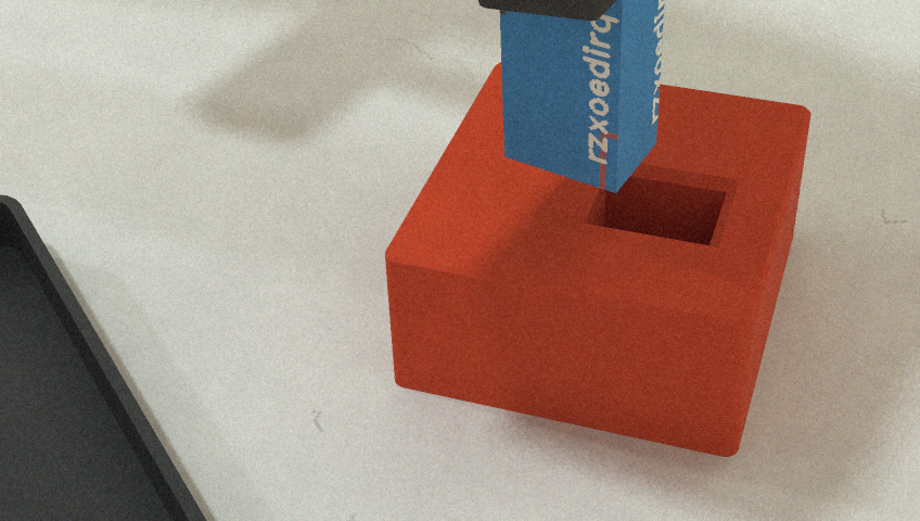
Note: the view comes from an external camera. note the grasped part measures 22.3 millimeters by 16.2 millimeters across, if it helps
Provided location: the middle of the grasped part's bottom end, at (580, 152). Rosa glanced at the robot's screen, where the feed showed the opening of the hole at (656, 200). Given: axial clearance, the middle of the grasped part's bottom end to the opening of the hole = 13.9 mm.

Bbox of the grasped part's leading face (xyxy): [509, 114, 651, 193]
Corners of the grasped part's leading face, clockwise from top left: (549, 114), (651, 146), (614, 193), (509, 158)
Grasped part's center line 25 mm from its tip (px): (582, 34)
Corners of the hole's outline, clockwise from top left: (607, 163), (727, 184), (709, 238), (584, 216)
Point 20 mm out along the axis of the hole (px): (662, 110)
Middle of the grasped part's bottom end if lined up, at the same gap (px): (660, 138)
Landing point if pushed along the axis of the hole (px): (578, 213)
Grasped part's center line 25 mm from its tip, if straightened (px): (584, 30)
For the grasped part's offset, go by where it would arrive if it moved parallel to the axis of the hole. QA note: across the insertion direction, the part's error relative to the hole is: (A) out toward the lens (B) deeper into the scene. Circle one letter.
A
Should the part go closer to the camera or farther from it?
Farther
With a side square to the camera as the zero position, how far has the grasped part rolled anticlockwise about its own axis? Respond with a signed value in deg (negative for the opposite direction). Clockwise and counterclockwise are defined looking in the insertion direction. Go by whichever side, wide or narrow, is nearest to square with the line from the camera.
-27
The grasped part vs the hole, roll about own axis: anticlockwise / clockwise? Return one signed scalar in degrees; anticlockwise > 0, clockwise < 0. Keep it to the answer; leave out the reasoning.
-13
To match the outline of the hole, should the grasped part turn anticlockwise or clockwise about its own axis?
Anticlockwise
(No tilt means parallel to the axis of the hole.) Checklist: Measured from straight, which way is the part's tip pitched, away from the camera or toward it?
The tip is pitched 3° away from the camera.
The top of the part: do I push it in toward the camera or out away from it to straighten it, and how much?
Out away from the camera, 3 degrees
